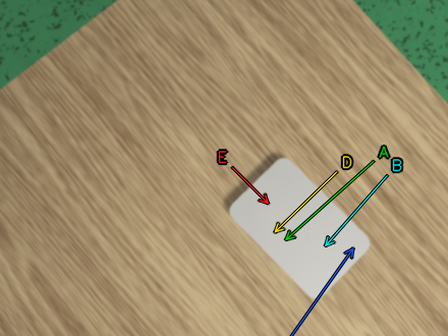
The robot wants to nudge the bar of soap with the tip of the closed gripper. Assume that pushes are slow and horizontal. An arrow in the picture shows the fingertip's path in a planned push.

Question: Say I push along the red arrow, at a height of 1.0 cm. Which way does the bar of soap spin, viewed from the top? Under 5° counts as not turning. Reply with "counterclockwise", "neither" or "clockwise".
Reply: neither
